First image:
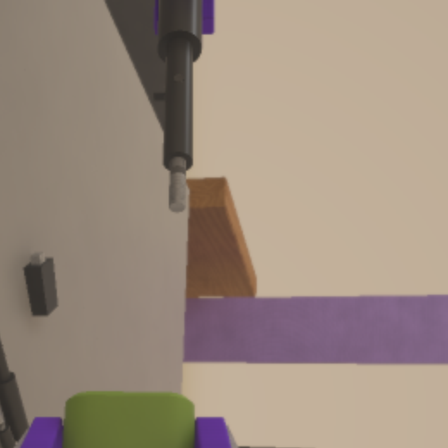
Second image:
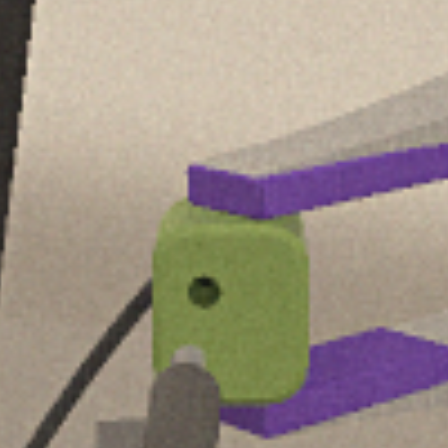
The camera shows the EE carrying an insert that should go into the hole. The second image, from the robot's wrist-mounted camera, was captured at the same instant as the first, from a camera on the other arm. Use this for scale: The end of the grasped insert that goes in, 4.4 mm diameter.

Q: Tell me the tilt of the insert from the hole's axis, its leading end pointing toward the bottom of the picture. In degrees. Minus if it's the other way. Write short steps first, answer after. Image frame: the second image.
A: Leading end at (188, 362)
30 mm back along its center line: (181, 439)
If it were straight, that would be at (179, 438)
The difference has a component of 0.7 px toward the bottom of the picture
At about 8.86 px/mm, that's 0.7 / 8.86 = 0.1 mm
Its tail end leans asin(0.1 / 30) = 0° that way
Answer: 0
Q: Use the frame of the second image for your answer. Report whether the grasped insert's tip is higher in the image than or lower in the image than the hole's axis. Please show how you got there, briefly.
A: Leading end at (188, 362), hole at (204, 292)
Gap along the axis ≈ 58.0 mm
Pushed straight in, it lands at (201, 258)
Its miss has a component of 34.3 px toward the top of the picture
Scale that way ≈ 6.45 px/mm
Offset = 34.3 / 6.45 = 5.3 mm
Answer: Higher
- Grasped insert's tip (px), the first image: (177, 207)
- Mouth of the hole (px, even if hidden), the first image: (150, 415)
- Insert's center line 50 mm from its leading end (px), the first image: (179, 60)
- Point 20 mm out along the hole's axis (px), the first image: (152, 338)
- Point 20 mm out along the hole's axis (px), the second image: (201, 325)
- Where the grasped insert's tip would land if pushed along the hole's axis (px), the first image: (173, 416)
